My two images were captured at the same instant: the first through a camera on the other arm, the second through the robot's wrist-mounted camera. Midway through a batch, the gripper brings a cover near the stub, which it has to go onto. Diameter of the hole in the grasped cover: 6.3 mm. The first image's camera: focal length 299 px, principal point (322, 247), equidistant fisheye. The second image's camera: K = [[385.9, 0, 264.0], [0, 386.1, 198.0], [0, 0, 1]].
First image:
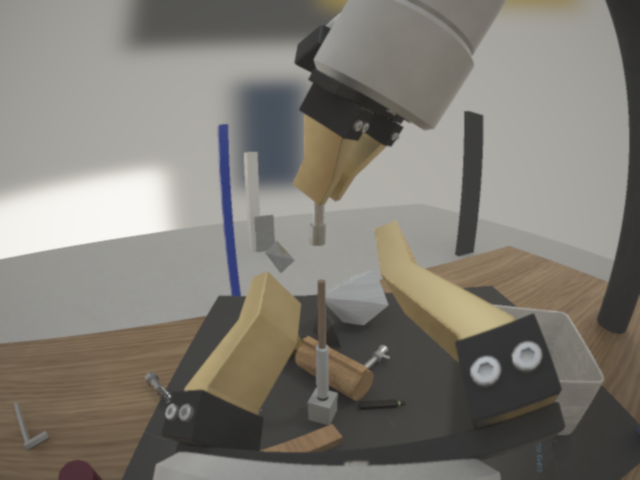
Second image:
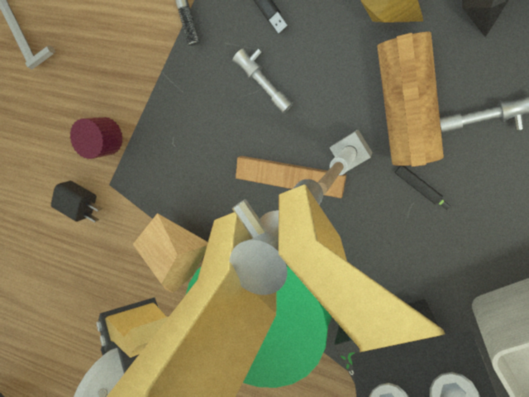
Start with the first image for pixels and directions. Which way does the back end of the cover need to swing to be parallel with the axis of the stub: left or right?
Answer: left
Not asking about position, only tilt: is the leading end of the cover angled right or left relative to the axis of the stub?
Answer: left
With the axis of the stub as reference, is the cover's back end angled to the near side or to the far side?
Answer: near side
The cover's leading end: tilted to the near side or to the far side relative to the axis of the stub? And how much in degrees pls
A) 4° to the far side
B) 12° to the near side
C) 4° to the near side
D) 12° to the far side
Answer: A
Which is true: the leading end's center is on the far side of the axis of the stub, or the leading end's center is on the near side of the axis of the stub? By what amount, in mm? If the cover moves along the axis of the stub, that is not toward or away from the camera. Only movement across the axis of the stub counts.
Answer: far side, 4.0 mm
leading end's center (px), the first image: (317, 243)
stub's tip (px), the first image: (321, 281)
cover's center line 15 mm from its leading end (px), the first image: (318, 222)
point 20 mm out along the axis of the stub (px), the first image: (321, 254)
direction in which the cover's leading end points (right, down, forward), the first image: [-0.04, 0.93, 0.37]
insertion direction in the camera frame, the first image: [0.01, 0.95, 0.31]
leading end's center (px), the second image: (308, 193)
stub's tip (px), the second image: (320, 189)
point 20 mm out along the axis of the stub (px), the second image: (310, 200)
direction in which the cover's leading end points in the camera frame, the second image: [0.31, -0.33, 0.89]
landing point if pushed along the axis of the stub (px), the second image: (321, 178)
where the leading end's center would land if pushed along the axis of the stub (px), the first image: (318, 278)
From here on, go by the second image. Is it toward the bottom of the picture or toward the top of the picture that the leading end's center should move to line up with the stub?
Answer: down
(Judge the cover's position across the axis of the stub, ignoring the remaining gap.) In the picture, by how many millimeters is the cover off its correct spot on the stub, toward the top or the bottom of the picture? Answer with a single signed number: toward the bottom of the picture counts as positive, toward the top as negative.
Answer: -4.6 mm
